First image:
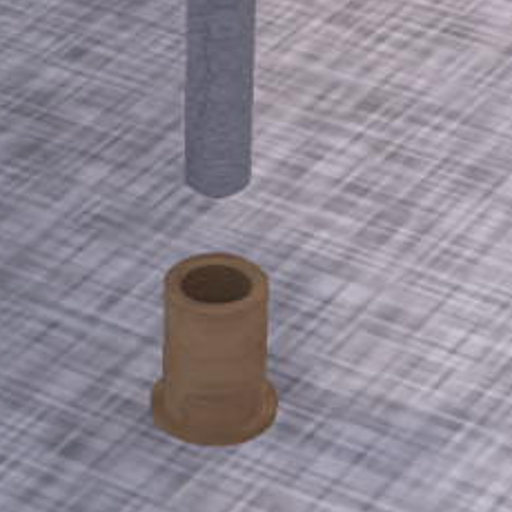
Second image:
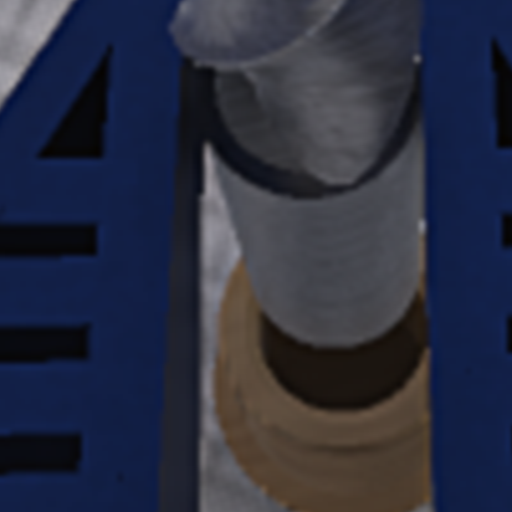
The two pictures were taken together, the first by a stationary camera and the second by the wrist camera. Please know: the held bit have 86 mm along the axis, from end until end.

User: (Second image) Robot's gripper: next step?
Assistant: It's lined up and straight, so slide it straight in.
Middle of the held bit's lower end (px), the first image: (217, 183)
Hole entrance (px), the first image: (216, 280)
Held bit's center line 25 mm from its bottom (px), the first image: (220, 37)
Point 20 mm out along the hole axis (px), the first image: (218, 170)
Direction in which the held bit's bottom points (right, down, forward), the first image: [0.02, 0.82, 0.57]
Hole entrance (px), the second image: (342, 325)
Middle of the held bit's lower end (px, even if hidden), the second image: (335, 264)
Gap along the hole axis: 17.8 mm
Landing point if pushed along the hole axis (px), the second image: (344, 320)
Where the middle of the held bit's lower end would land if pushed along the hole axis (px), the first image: (215, 281)
